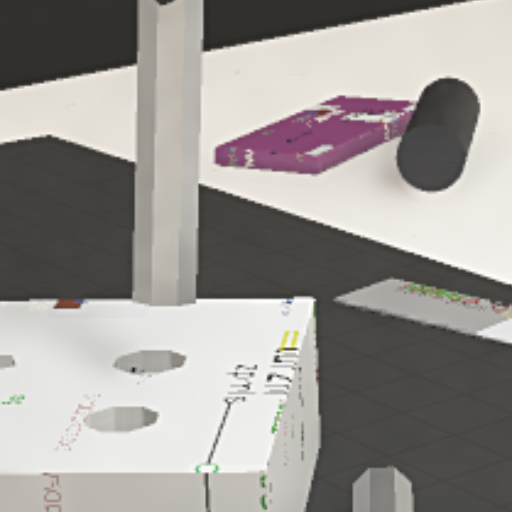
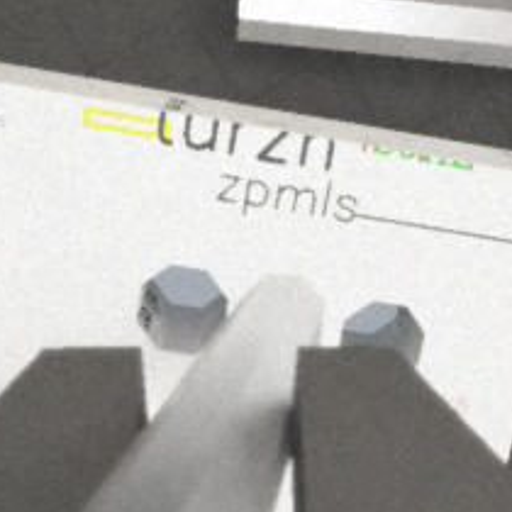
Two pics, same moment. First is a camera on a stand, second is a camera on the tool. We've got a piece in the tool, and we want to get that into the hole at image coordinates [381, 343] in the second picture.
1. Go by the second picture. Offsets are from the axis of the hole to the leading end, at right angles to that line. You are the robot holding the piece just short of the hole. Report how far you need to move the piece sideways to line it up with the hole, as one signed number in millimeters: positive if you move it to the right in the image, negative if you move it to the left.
+11.7 mm
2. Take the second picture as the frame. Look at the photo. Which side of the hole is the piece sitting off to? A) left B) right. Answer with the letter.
A
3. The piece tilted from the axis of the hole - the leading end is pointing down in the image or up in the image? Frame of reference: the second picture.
down
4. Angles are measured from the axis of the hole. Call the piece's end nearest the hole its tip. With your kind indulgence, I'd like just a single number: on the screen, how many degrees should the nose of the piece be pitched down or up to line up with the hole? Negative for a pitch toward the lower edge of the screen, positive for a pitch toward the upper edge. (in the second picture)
+5°
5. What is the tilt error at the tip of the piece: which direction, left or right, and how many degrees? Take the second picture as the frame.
Right, 6°
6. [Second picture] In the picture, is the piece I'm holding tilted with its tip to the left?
No
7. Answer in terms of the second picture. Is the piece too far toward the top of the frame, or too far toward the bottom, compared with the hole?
Too far toward the top
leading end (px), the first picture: (164, 300)
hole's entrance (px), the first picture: (121, 418)
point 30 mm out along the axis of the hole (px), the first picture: (106, 198)
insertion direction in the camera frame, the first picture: [0.02, 0.96, 0.29]
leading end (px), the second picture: (282, 315)
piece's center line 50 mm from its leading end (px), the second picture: (216, 451)
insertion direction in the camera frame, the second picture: [0.03, -0.40, 0.91]
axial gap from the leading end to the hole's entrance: 0.0124 m
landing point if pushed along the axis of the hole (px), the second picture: (279, 287)
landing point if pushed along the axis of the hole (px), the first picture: (169, 386)
